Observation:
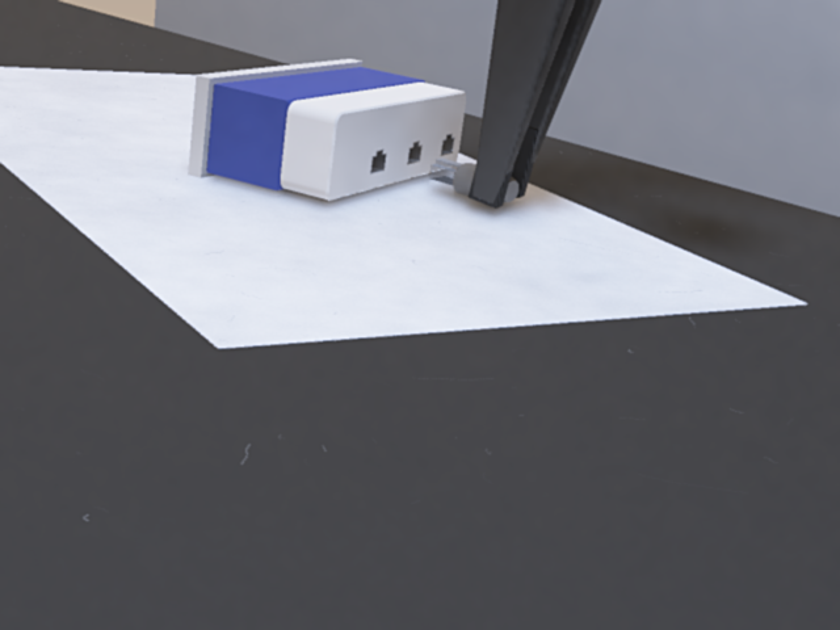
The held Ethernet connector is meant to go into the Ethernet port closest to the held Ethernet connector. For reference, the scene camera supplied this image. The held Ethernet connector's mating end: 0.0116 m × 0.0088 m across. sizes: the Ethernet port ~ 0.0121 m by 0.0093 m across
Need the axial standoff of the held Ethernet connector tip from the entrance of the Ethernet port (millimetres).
12.1 mm
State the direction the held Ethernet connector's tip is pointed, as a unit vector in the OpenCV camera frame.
[-0.77, -0.29, 0.57]
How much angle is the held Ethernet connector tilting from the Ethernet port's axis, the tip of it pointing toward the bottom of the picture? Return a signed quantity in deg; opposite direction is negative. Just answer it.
-2
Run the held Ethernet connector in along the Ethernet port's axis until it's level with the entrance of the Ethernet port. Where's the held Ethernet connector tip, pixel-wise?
[414, 164]
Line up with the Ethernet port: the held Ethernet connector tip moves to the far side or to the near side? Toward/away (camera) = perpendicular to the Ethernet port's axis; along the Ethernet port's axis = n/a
Near side
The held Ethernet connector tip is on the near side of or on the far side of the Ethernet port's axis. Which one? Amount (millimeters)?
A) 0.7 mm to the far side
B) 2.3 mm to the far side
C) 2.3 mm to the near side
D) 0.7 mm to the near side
B
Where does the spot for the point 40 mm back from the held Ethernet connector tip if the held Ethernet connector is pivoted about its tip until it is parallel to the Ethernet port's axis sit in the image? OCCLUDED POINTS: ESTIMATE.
[516, 189]
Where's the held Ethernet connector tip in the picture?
[437, 170]
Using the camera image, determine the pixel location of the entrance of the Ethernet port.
[414, 154]
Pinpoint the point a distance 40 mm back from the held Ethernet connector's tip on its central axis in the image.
[507, 190]
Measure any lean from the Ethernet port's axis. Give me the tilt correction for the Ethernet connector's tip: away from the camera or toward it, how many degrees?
Toward the camera, 11°
